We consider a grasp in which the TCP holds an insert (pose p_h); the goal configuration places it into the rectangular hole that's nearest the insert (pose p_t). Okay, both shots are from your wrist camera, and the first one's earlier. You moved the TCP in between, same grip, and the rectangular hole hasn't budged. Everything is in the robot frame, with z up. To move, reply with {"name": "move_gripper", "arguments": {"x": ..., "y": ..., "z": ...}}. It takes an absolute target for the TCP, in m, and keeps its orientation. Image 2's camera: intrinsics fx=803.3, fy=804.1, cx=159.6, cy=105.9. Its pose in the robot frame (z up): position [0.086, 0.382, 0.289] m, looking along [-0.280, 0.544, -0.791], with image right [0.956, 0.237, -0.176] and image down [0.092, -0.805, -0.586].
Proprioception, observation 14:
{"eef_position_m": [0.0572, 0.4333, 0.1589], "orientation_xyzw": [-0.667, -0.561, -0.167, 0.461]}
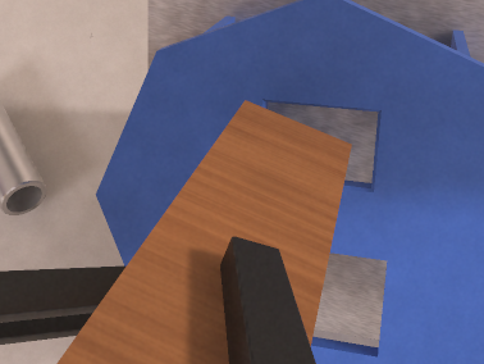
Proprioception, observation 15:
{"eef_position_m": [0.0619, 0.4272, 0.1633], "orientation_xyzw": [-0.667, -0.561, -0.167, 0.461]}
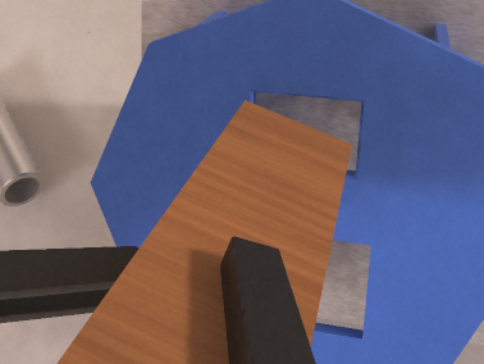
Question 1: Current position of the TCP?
[0.0619, 0.4272, 0.1633]
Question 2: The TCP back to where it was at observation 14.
{"name": "move_gripper", "arguments": {"x": 0.0572, "y": 0.4333, "z": 0.1589}}
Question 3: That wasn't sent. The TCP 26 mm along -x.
{"name": "move_gripper", "arguments": {"x": 0.0359, "y": 0.4272, "z": 0.1633}}
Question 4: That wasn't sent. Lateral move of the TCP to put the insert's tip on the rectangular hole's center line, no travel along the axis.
{"name": "move_gripper", "arguments": {"x": 0.0645, "y": 0.4271, "z": 0.1632}}
